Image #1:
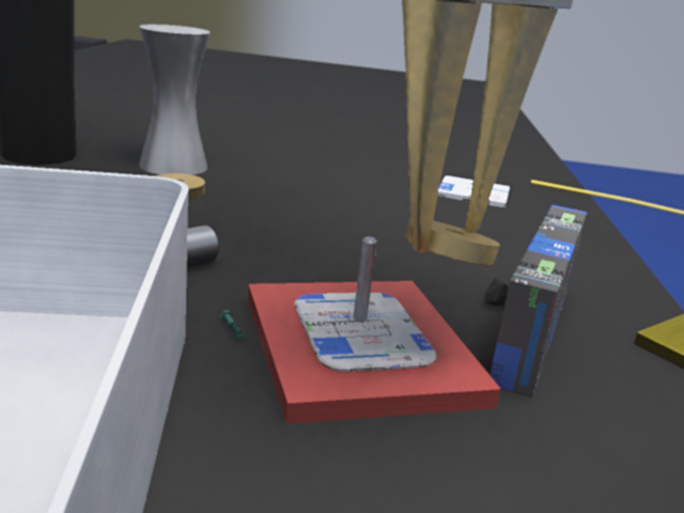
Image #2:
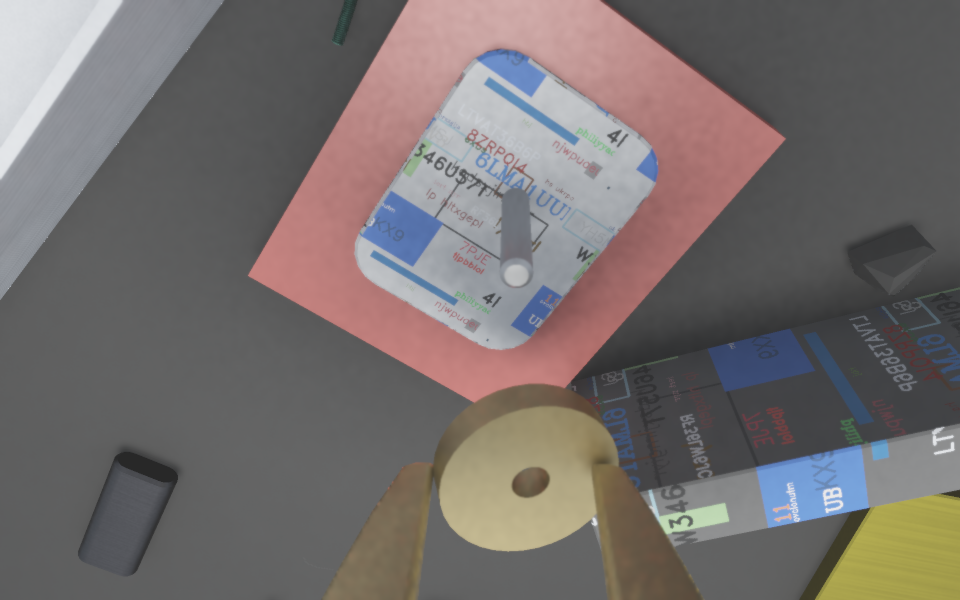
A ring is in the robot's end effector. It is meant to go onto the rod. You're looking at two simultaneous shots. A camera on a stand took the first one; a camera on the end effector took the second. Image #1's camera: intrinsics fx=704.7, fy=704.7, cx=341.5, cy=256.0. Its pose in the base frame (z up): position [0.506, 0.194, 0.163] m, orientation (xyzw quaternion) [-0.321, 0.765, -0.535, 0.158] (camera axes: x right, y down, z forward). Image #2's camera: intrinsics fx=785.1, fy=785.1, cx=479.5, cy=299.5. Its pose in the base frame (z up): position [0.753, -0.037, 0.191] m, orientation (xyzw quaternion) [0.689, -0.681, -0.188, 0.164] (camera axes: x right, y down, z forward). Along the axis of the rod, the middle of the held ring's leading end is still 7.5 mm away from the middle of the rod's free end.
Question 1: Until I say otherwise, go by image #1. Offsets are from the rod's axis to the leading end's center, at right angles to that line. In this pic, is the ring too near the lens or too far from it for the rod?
Too near
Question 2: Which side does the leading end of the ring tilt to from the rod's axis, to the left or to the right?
Left
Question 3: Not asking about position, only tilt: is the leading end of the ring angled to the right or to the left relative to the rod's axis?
Left
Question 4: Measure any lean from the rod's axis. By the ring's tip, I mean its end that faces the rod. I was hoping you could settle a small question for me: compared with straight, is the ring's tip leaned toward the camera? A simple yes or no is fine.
Yes
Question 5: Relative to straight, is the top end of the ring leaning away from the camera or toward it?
It leans 12 degrees away from the camera.
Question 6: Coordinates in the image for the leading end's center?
[448, 250]
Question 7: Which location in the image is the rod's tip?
[370, 238]
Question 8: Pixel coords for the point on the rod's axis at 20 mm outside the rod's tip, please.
[375, 195]
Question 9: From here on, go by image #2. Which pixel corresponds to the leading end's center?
[520, 456]
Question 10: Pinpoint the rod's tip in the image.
[516, 275]
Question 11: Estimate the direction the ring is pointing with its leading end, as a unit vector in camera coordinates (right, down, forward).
[-0.21, -0.47, 0.86]
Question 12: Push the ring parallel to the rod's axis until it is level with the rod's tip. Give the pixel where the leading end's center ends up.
[520, 434]
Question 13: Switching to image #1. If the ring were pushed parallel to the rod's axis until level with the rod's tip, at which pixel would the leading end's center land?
[445, 267]
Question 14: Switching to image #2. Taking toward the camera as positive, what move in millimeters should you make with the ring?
39.3 mm
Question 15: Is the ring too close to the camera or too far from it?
Too far
